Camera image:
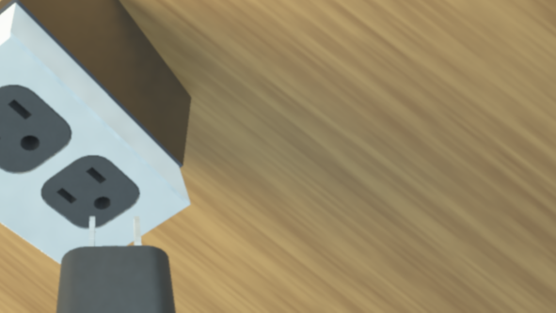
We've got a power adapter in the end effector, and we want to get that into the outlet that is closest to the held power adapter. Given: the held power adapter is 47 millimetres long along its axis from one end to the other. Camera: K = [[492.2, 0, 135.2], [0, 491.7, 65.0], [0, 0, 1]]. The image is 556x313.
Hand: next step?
Tilt the power adapter's back end 5° right, pivoting on its tip. Roll it 39° counterclockwise, as seen from its back end. Move the power adapter 5.8 mm left and 3.1 mm away from the camera. Then guide it straight in.
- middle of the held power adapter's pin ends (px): (114, 235)
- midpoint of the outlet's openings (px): (91, 193)
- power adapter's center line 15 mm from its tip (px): (114, 279)
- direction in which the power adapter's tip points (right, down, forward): [-0.05, -0.48, 0.87]
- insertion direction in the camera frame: [-0.14, -0.49, 0.86]
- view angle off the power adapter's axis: 48°
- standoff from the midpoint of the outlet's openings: 21.5 mm
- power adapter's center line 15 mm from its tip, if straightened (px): (119, 279)
